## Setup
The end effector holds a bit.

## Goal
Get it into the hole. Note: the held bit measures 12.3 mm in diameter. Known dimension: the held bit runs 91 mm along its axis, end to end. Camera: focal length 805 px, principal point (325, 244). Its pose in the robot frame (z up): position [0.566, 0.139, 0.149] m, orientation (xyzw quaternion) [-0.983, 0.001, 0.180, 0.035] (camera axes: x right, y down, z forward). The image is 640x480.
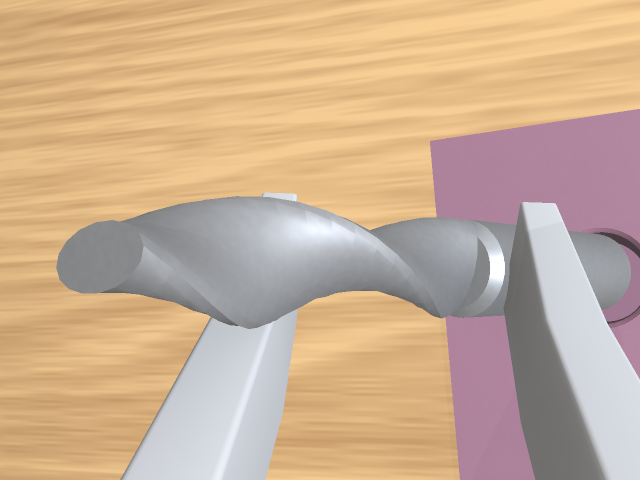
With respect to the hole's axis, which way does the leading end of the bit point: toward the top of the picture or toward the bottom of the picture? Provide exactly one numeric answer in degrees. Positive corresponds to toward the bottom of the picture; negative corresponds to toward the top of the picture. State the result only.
-1
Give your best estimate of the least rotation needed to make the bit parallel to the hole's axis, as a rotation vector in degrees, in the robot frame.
[-1, 21, 0]
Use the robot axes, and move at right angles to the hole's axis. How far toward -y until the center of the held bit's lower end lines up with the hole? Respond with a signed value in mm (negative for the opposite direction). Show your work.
Move to the right ≈ 0.4 mm, along [1.00, 0.01, 0.00]
Move toward the bottom of the picture ≈ 0.7 mm, along [0.01, -1.00, 0.00]
y: 0.4 × 0.01 + 0.7 × -1.0 = -0.7 mm
So: 0.7
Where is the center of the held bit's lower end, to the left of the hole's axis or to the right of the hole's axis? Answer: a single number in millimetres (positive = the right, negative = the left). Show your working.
Leading end at (596, 272), hole at (600, 277)
Gap along the axis ≈ 7.9 mm
Pushed straight in, it lands at (597, 273)
Its miss has a component of 2.4 px to the left
Scale that way ≈ 6.18 px/mm
Offset = 2.4 / 6.18 = 0.4 mm
So: -0.4
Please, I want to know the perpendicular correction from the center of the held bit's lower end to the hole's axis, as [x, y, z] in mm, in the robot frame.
[0.4, -0.7, 0.0]
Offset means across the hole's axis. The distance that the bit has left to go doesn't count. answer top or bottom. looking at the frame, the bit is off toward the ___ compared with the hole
top
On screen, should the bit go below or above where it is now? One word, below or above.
below
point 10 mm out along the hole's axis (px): (598, 276)
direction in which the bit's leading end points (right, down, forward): [0.67, 0.04, 0.74]
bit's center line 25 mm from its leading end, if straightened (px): (588, 265)
